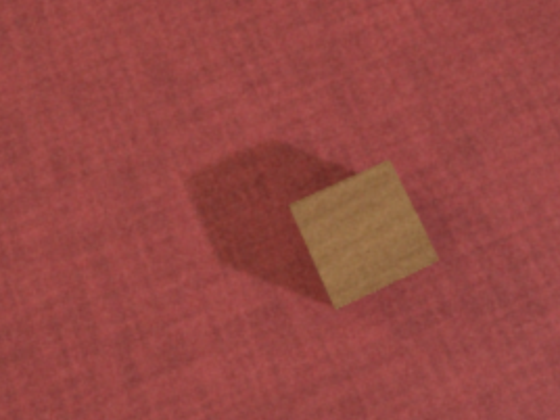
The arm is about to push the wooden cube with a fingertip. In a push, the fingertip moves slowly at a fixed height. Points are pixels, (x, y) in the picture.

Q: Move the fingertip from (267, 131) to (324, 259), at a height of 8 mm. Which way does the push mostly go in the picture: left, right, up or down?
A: down

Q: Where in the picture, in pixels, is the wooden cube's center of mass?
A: (361, 238)

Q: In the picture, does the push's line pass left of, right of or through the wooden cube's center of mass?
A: Left of it

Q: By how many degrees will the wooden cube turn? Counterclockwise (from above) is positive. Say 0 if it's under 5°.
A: 23
